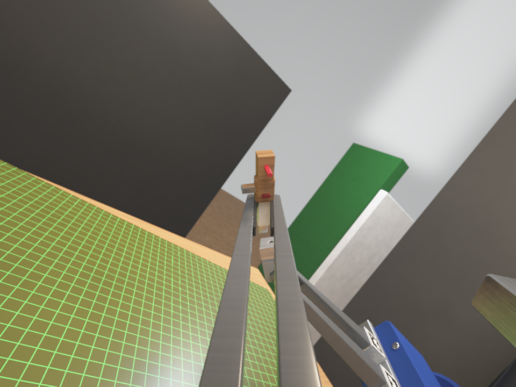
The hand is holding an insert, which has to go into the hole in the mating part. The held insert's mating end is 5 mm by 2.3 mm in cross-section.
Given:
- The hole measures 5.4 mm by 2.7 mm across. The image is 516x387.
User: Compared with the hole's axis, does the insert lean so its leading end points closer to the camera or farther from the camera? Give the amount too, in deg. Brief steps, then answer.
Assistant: If it were straight, the insert would be seen about 65° from end-on
It's seen about 47° from end-on
Its back end leans 65 - 47 = 18° closer to the camera, so its leading end points farther from the camera
So: 18° farther
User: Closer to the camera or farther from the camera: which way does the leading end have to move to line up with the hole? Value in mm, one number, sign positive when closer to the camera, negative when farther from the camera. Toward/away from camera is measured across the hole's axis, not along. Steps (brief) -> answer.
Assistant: Leading end at (262, 231), hole at (272, 241)
Gap along the axis ≈ 8.7 mm
Pushed straight in, it lands at (265, 244)
Its miss has a component of 2.1 px closer to the camera
Scale that way ≈ 0.8 px/mm
Offset = 2.1 / 0.8 = 2.6 mm
So: -2.6
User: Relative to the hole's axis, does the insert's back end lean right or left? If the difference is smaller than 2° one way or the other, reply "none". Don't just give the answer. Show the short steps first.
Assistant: Leading end at (262, 231)
30 mm back along its center line: (264, 187)
If it were straight, that would be at (253, 181)
The difference has a component of 9.4 px right
At about 1.91 px/mm, that's 9.4 / 1.91 = 4.9 mm
Its back end leans asin(4.9 / 30) = 9° that way, so its leading end points left
So: Right
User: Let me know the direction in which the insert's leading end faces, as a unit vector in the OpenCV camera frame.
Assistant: [-0.01, 0.82, 0.57]
